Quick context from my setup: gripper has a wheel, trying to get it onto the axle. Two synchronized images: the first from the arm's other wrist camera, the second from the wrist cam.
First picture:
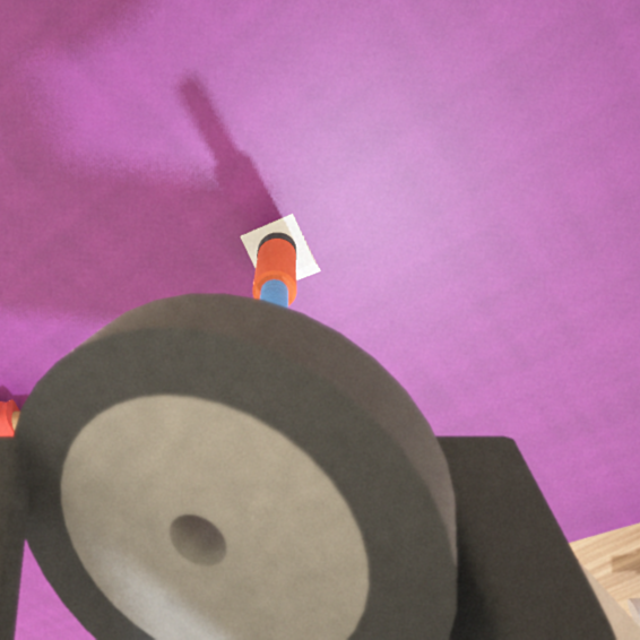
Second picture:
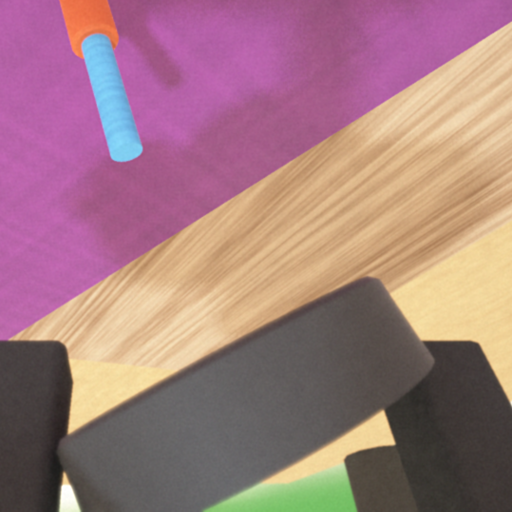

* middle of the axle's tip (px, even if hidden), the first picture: (271, 343)
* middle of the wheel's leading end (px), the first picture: (229, 479)
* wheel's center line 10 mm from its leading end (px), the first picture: (199, 536)
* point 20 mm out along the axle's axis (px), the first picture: (266, 412)
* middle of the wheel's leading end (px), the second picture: (215, 360)
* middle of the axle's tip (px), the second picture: (126, 152)
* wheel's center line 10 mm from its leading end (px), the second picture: (256, 437)
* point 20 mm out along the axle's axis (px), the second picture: (161, 274)
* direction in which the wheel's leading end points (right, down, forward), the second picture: [-0.45, -0.84, 0.31]
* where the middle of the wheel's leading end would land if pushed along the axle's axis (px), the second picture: (148, 144)
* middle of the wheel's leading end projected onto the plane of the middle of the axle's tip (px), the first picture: (248, 345)

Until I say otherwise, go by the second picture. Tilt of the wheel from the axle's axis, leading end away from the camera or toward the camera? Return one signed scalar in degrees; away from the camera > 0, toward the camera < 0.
-4
